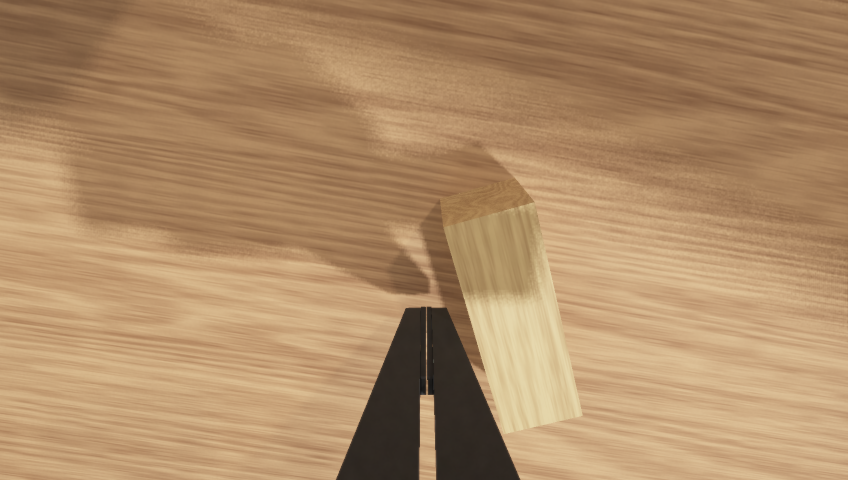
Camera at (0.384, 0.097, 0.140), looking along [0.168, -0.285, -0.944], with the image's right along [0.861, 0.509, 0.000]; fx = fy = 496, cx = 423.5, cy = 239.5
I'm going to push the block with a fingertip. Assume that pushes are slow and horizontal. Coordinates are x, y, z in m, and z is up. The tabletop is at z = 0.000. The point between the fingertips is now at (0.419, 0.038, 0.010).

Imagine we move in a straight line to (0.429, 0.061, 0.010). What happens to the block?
It slides, and turns clockwise by about 30° (seen from above).

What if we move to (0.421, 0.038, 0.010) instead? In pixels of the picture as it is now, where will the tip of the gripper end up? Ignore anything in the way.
(430, 315)

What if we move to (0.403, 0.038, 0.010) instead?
(377, 287)

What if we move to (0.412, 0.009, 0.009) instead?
(357, 374)

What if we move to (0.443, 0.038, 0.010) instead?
(493, 349)
